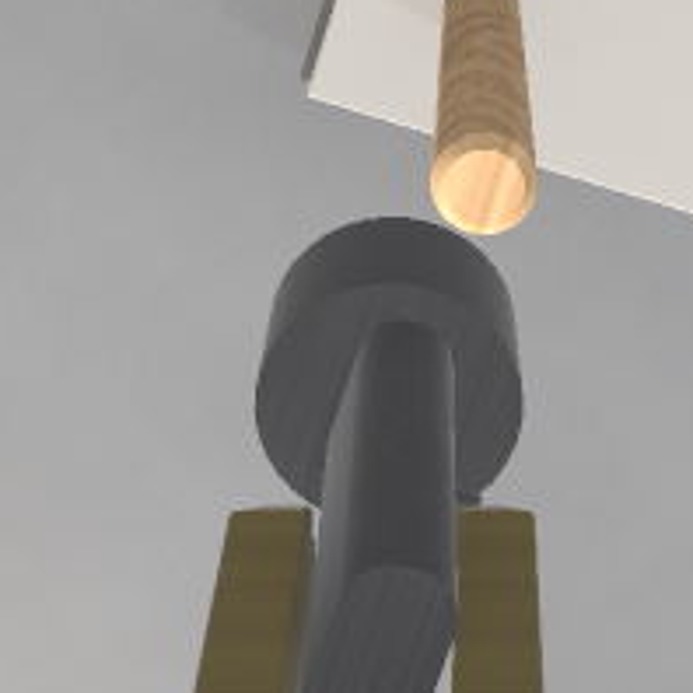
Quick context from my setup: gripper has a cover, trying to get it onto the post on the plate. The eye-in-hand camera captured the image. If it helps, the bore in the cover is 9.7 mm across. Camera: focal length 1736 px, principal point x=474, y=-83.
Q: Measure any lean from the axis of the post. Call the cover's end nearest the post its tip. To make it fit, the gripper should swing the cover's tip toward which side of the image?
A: Right
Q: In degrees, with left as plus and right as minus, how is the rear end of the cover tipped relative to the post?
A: -1.5°
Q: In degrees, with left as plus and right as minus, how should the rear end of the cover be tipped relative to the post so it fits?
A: +1.5°
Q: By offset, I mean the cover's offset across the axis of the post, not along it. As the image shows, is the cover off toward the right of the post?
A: No
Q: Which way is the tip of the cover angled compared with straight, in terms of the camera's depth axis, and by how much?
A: Toward the camera, 2.5°
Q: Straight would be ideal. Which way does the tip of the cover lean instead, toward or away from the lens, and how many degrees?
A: Toward the lens, 2.5°
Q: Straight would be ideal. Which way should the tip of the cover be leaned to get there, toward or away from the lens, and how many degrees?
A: Away from the lens, 2.5°
